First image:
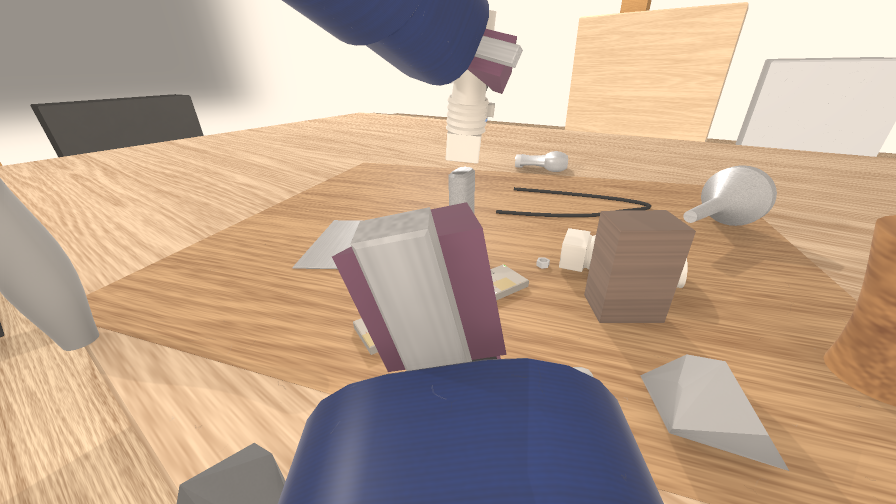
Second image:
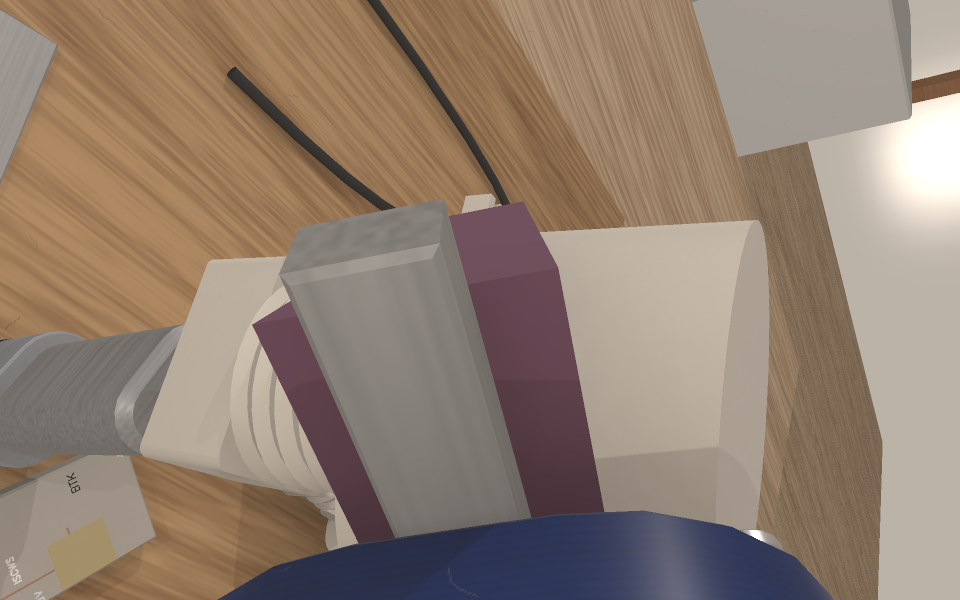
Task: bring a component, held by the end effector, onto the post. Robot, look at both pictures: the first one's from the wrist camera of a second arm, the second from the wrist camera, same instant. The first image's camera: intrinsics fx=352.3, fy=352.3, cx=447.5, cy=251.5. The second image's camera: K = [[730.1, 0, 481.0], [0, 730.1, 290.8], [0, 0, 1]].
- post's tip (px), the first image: (461,170)
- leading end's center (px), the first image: (463,154)
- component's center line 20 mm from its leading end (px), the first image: (466,125)
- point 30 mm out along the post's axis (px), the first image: (461,126)
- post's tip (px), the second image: (181,387)
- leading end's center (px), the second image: (227,372)
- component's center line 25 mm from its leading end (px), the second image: (336,380)
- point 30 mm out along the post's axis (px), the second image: (294,378)
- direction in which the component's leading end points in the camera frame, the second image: [-0.85, 0.01, 0.52]
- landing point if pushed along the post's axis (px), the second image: (189,375)
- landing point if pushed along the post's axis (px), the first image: (463,169)
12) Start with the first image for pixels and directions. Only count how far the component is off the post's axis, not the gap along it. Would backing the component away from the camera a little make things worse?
Yes
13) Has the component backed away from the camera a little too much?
Yes
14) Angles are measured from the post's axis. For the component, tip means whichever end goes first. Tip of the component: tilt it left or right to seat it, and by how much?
Right by 5°
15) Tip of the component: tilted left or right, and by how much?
Left by 5°
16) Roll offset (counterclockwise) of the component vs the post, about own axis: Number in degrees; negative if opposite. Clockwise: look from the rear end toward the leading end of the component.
21
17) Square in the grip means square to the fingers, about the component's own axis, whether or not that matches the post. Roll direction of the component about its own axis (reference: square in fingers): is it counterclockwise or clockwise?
counterclockwise
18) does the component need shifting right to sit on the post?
no
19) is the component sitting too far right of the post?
yes
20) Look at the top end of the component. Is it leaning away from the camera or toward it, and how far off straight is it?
Toward the camera, 5 degrees
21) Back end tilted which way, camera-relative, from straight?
Toward the camera.
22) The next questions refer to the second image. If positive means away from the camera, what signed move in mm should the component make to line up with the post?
-1.7 mm
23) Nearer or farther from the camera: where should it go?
nearer
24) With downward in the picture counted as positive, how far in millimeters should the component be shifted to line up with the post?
+1.8 mm
